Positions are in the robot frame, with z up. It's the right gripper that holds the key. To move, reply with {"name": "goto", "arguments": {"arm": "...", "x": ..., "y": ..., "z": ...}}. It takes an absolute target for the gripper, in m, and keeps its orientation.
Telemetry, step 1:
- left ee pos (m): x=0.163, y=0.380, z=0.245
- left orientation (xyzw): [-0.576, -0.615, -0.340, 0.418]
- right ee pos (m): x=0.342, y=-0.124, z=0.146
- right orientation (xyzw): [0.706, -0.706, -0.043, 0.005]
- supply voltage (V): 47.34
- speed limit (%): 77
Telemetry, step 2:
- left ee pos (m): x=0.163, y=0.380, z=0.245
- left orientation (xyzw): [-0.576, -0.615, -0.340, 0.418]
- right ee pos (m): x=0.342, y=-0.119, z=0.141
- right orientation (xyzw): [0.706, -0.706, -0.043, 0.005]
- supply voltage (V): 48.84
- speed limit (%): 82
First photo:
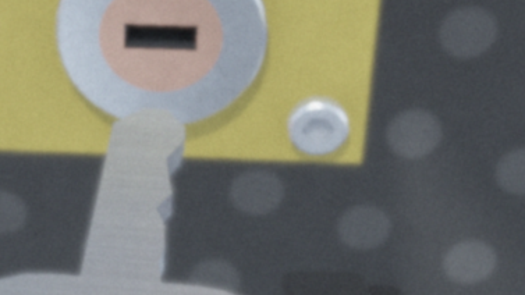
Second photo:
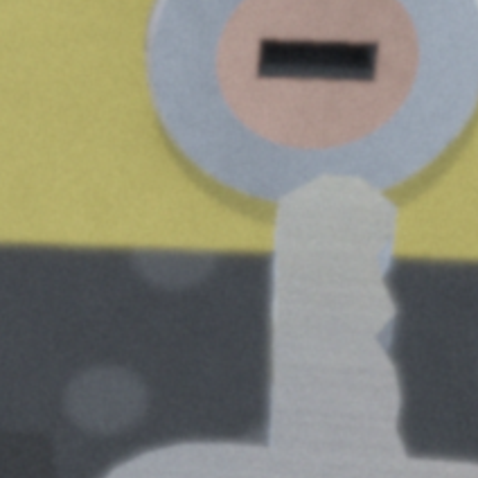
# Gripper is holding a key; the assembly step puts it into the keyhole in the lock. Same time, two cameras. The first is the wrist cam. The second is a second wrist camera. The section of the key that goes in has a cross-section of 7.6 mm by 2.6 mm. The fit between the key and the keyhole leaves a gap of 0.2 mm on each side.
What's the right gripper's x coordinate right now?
0.342 m
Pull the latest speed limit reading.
82%
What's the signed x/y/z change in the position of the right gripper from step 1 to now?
x=0.000, y=0.005, z=-0.005
